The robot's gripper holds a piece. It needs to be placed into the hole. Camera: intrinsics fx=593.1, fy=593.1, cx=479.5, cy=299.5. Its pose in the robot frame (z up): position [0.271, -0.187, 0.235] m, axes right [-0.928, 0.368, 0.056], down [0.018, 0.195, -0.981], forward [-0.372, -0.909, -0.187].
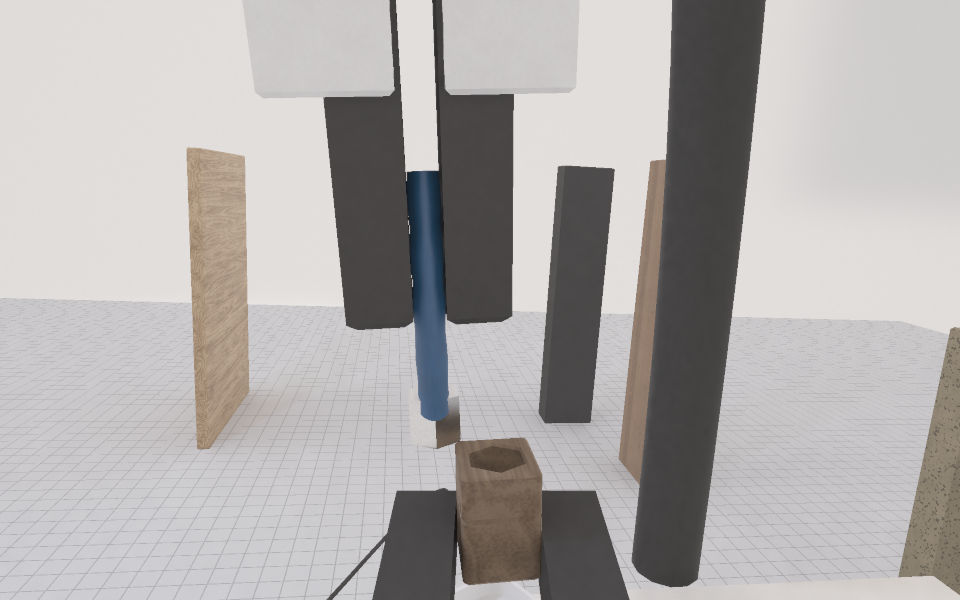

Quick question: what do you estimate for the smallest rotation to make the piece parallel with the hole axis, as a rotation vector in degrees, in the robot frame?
[0, -1, 0]
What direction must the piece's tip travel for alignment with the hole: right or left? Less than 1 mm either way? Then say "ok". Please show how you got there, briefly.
Leading end at (435, 437), hole at (496, 456)
Gap along the axis ≈ 0.6 mm
Pushed straight in, it lands at (435, 440)
Its miss has a component of 60.2 px left
Scale that way ≈ 4.58 px/mm
Offset = 60.2 / 4.58 = 13.1 mm
=> right
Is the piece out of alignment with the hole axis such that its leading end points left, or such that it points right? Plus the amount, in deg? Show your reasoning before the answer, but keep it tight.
Leading end at (435, 437)
50 mm back along its center line: (424, 213)
If it were straight, that would be at (429, 213)
The difference has a component of 5.0 px left
At about 4.8 px/mm, that's 5.0 / 4.8 = 1.0 mm
Its rear end leans asin(1.0 / 50) = 1° that way, so its leading end points right
=> right, 1 deg
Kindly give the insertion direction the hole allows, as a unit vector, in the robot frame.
[-0.07, 0.02, -1.00]
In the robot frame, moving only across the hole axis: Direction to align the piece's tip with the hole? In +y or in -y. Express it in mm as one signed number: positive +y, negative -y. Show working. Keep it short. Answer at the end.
Move right ≈ 13.1 mm, along [-0.94, 0.34, 0.07]
Move away from the camera ≈ -9.0 mm, along [-0.34, -0.94, 0.01]
y: 13.1 × 0.34 + -9.0 × -0.94 = 12.9 mm
=> 12.9
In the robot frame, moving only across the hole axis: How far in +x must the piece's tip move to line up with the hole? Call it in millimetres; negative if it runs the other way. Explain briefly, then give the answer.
Move right ≈ 13.1 mm, along [-0.94, 0.34, 0.07]
Move away from the camera ≈ -9.0 mm, along [-0.34, -0.94, 0.01]
x: 13.1 × -0.94 + -9.0 × -0.34 = -9.3 mm
=> -9.3
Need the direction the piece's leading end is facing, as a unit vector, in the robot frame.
[-0.09, 0.02, -1.00]
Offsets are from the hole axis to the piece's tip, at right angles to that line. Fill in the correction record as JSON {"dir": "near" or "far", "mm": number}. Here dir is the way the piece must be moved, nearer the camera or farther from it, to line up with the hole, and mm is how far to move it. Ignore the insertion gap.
{"dir": "near", "mm": 9.0}
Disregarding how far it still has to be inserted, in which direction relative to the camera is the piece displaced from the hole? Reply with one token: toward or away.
away
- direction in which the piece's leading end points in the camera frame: [0.03, 0.98, 0.20]
